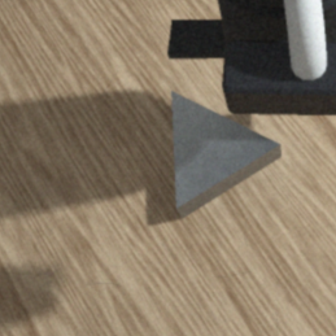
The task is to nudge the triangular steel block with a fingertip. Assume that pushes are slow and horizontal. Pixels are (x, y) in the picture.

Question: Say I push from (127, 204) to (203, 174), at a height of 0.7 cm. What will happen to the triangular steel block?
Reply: It slides, and turns counterclockwise by about 20° (seen from above).

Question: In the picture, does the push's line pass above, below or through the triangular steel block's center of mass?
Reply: Below it

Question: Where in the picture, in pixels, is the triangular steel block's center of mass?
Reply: (211, 152)
